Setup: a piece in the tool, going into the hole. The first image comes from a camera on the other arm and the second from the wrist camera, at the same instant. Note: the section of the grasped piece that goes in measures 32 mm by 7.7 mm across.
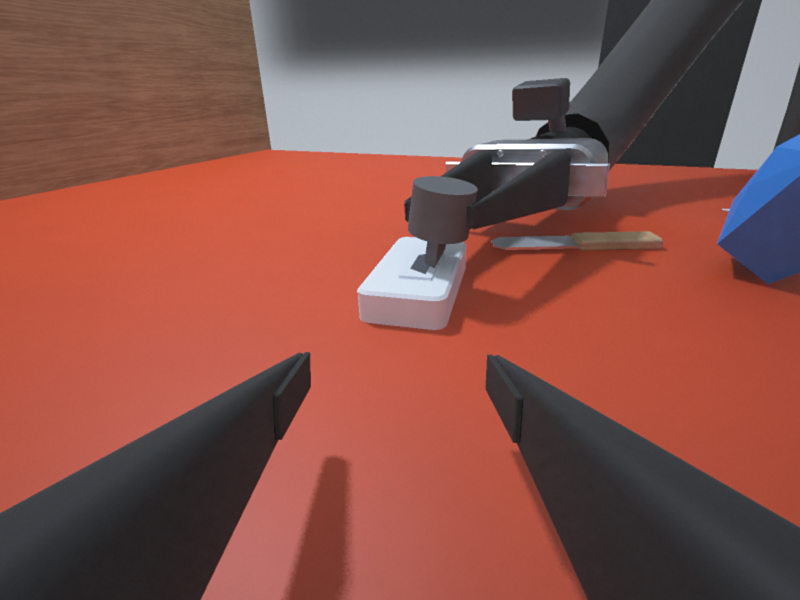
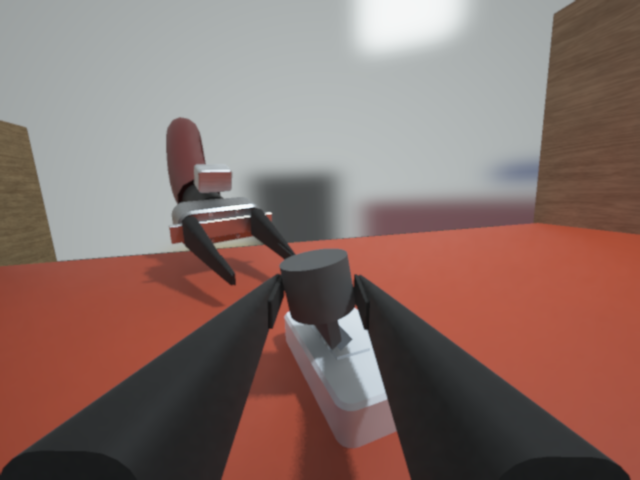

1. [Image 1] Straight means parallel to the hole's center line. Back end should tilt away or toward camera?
away
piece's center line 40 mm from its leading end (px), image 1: (443, 195)
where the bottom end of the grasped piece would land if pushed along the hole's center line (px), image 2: (328, 337)
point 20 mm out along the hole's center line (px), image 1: (423, 231)
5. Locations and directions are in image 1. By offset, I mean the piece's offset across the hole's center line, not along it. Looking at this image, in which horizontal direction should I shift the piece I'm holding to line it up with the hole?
To the left.
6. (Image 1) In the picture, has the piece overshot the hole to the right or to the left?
It has overshot to the right.
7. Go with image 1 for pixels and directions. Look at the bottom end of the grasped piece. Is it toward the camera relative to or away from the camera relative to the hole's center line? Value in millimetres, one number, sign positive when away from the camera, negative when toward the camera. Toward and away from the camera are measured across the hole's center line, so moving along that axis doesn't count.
2.8
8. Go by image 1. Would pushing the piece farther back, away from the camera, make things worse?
Yes
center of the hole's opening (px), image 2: (335, 331)
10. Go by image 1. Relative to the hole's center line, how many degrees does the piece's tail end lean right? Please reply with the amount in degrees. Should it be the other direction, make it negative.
7.4
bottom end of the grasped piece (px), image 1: (434, 257)
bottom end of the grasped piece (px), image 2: (328, 334)
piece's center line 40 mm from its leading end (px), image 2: (315, 268)
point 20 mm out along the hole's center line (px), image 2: (334, 300)
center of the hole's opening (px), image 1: (423, 262)
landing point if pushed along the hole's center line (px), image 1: (434, 260)
